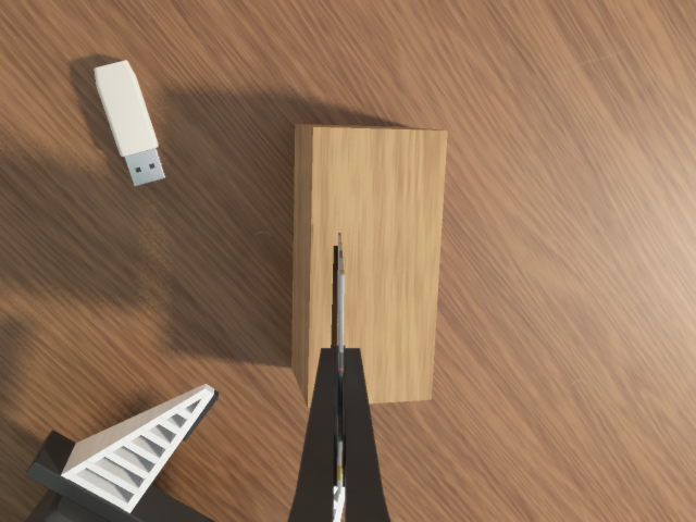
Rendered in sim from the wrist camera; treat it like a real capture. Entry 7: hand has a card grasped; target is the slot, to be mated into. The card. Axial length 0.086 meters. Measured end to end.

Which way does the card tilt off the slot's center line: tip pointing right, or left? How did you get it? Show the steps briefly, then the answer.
Tip at [338, 307]
50 mm back along its center line: [339, 345]
If it were straight, that would be at [374, 354]
The difference has a component of 34.3 px left
At about 3.38 px/mm, that's 34.3 / 3.38 = 10.1 mm
Its back end leans asin(10.1 / 50) = 12° that way, so its tip points right
So: Right
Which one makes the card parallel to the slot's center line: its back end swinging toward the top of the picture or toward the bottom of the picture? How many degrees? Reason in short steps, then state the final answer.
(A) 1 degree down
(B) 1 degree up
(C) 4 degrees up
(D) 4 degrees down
Tip at [338, 307]
50 mm back along its center line: [339, 345]
If it were straight, that would be at [374, 354]
The difference has a component of 10.8 px toward the top of the picture
At about 3.29 px/mm, that's 10.8 / 3.29 = 3.3 mm
Its back end leans asin(3.3 / 50) = 4° that way, so its tip points toward the bottom of the picture
So: D
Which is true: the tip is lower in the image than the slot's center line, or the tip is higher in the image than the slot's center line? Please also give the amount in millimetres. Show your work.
Tip at [338, 307], slot at [334, 318]
Gap along the axis ≈ 8.4 mm
Pushed straight in, it lands at [334, 301]
Its miss has a component of 17.7 px toward the top of the picture
Scale that way ≈ 2.59 px/mm
Offset = 17.7 / 2.59 = 6.8 mm
So: 6.8 mm higher
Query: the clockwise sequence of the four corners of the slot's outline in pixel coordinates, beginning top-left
[333, 246], [339, 246], [335, 388], [329, 388]
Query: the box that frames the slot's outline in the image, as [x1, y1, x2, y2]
[329, 246, 339, 388]
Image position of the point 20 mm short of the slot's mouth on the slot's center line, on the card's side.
[346, 335]
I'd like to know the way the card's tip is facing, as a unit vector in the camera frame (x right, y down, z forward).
[-0.02, -0.16, 0.99]
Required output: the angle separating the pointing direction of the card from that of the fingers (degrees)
16
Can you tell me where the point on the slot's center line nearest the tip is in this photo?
[339, 325]
